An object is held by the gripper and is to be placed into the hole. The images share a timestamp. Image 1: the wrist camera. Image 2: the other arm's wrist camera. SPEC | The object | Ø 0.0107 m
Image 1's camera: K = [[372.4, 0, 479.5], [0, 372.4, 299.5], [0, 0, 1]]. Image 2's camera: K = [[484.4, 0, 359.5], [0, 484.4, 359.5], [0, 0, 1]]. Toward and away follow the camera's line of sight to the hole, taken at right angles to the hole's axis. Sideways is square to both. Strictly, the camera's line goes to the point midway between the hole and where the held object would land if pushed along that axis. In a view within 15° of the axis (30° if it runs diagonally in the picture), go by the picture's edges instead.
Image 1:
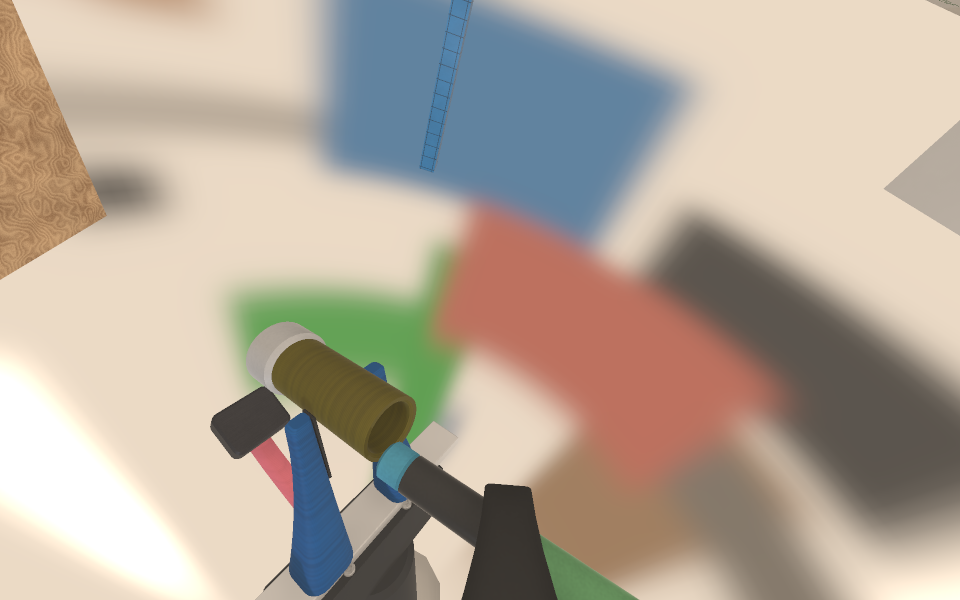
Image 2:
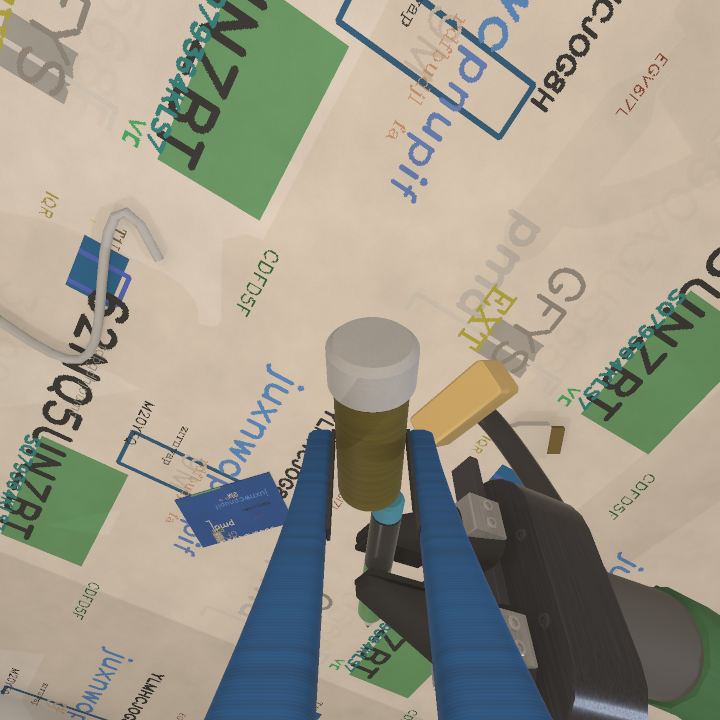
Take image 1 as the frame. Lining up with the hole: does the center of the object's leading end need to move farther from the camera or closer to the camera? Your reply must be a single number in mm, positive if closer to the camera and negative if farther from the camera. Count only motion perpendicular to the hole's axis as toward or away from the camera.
-1
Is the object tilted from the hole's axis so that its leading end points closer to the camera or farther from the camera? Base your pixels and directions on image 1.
Closer
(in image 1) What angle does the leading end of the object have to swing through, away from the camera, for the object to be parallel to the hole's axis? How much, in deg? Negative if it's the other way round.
8
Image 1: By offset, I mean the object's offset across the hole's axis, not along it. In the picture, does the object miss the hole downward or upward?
It misses downward in the picture.
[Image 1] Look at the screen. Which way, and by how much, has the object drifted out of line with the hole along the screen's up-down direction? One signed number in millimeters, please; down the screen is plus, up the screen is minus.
+7 mm
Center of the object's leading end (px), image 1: (387, 457)
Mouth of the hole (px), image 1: (392, 428)
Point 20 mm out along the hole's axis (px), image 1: (444, 464)
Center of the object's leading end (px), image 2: (389, 496)
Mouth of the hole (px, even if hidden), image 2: (369, 483)
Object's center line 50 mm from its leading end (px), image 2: (375, 580)
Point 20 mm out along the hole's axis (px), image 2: (368, 516)
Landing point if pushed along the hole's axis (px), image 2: (390, 488)
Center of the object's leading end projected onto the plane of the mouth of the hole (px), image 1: (375, 449)
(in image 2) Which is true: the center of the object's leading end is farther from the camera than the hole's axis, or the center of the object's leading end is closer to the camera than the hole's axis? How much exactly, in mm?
Closer, 2 mm
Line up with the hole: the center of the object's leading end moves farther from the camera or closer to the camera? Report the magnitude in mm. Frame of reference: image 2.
Farther, 2 mm
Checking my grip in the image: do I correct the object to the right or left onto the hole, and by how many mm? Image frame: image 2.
Left, 7 mm
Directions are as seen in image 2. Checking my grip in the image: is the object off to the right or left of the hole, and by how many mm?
Right, 7 mm
